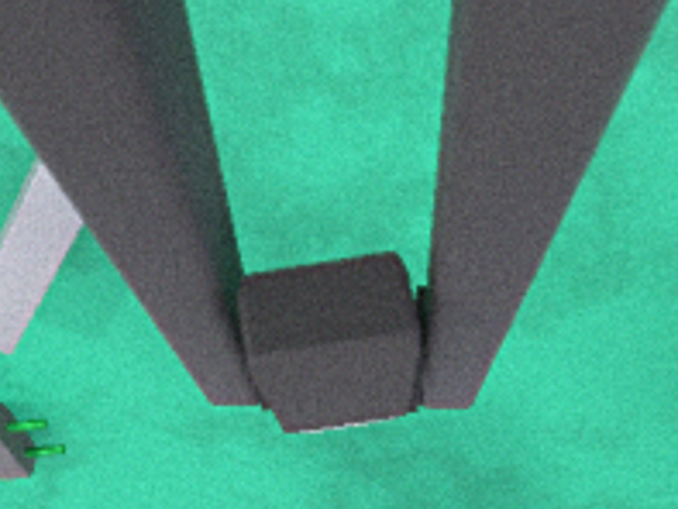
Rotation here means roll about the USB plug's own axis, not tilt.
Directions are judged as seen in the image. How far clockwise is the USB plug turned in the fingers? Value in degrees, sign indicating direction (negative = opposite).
-10
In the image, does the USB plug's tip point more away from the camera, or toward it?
Away
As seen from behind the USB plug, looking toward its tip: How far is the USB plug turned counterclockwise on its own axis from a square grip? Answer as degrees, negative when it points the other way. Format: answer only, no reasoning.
10
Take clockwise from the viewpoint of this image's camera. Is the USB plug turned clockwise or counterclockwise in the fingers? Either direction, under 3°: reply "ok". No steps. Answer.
Counterclockwise
